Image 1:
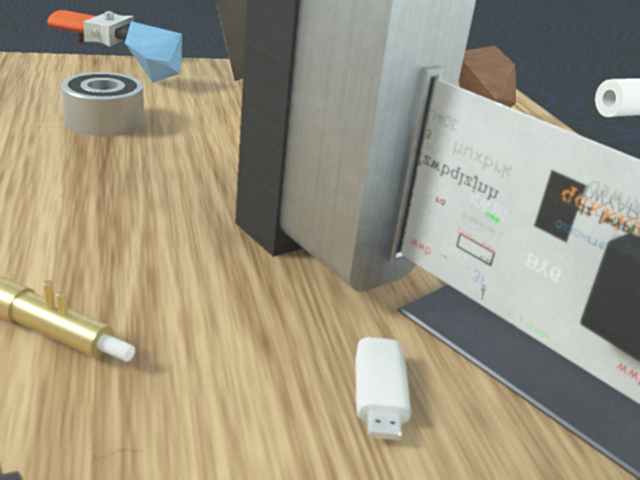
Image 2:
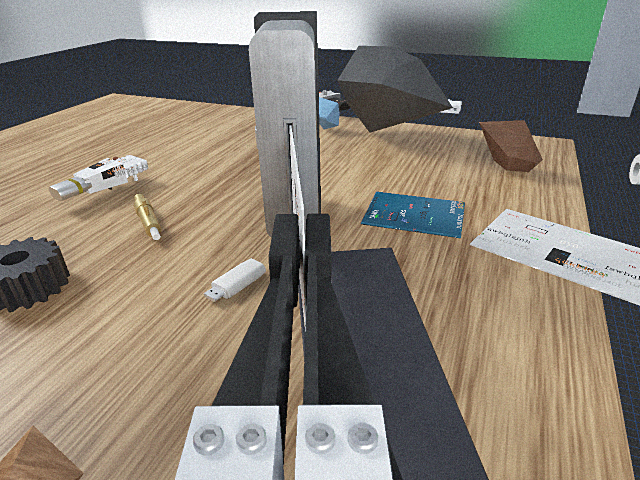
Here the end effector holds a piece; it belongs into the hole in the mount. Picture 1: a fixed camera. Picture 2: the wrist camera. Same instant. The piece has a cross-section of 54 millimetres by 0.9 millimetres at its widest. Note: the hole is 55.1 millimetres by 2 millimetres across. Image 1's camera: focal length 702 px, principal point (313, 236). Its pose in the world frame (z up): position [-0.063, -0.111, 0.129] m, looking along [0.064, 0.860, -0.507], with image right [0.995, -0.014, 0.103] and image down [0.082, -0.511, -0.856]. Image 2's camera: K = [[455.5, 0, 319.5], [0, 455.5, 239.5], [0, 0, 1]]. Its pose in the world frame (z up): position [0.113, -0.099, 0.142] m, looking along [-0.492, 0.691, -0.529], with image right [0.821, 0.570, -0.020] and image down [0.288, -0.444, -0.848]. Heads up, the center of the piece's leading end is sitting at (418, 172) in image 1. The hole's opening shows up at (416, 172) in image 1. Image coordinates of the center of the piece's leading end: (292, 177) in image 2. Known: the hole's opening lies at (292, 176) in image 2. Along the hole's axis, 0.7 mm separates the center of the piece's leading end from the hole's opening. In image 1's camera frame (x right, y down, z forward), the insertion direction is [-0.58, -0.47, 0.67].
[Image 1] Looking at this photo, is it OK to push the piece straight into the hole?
Not yet. Swing the piece's rear end 3° toward the bottom of the picture and 5° to the near side, pivoting on its tip. Then guide it straight in.

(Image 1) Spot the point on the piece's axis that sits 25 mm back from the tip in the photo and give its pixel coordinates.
(490, 209)

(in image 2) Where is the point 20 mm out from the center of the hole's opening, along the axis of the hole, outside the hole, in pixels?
(290, 194)

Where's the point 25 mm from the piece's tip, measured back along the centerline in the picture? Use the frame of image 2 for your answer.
(295, 199)

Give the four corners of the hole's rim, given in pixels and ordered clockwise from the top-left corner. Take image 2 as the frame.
(287, 125), (291, 124), (297, 222), (293, 222)

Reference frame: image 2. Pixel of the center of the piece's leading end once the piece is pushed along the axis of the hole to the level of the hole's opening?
(292, 176)

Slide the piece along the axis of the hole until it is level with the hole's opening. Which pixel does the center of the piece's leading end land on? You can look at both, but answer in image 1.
(416, 171)
